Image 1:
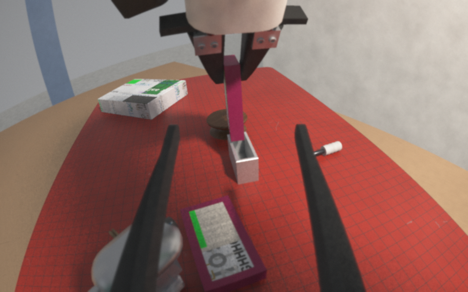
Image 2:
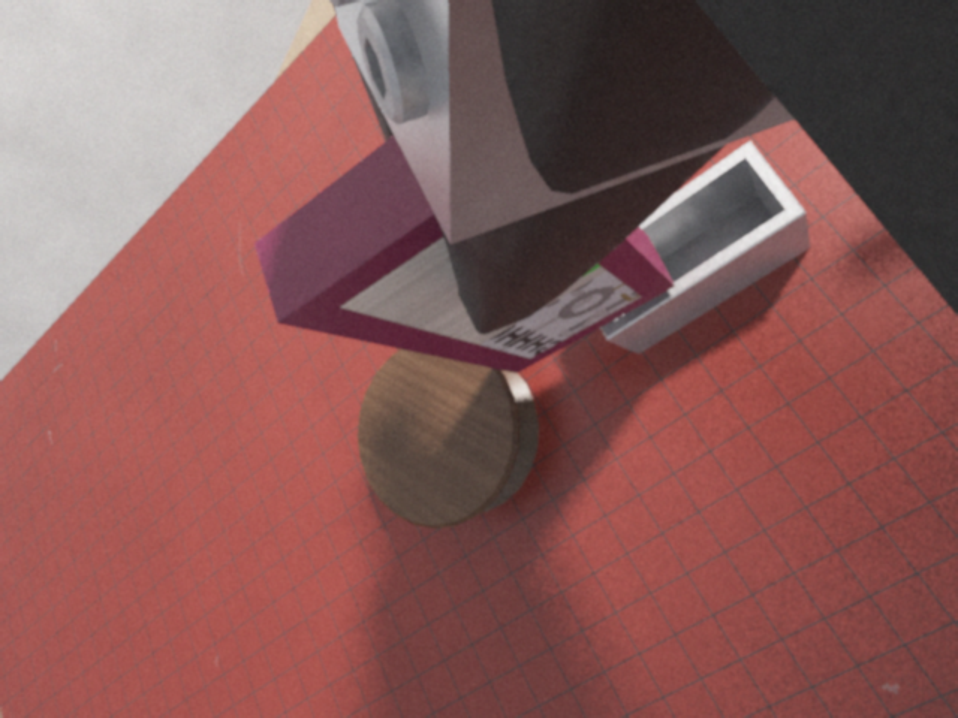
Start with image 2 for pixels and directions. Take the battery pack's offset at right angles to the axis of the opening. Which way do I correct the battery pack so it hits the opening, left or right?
right
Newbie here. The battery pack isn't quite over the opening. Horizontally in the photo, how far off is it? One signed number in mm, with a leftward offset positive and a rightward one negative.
+19.1 mm
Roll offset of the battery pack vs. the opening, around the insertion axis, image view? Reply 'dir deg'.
cw 4.4
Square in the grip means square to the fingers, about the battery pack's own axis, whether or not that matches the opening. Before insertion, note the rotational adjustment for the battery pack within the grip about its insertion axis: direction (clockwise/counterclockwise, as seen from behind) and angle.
Counterclockwise, 4.4°
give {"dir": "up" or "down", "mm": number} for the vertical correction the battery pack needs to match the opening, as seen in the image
{"dir": "up", "mm": 11.4}
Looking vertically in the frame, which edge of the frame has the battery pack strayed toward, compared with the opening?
The bottom edge
